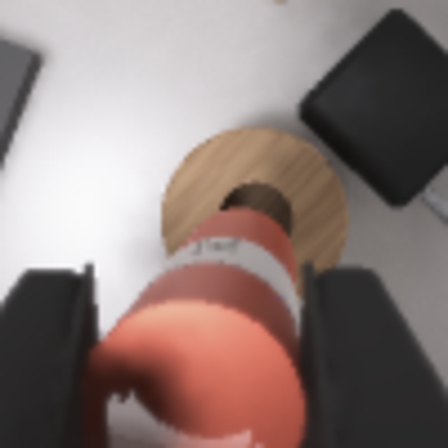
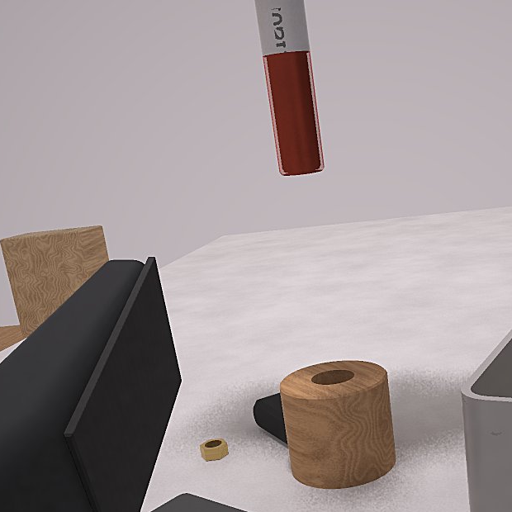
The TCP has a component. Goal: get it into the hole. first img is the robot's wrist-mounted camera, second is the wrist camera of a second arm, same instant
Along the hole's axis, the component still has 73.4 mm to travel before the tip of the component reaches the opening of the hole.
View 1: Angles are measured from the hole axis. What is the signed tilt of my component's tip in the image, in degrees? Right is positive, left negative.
3.6°
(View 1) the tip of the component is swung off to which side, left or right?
right
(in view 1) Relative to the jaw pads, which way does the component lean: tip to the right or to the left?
Right
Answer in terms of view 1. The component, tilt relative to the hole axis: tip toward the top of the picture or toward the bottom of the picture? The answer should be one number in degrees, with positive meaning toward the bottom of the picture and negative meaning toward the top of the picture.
-0.7
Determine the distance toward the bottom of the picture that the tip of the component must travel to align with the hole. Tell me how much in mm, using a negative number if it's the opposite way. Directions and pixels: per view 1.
0.3
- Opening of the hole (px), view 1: [255, 220]
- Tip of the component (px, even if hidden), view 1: [239, 262]
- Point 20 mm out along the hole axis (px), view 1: [259, 228]
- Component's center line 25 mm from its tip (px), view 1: [229, 292]
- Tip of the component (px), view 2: [302, 172]
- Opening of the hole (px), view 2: [332, 377]
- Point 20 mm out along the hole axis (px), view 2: [326, 324]
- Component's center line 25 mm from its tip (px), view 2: [291, 93]
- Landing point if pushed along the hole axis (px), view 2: [328, 381]
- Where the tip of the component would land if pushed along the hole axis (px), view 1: [233, 218]
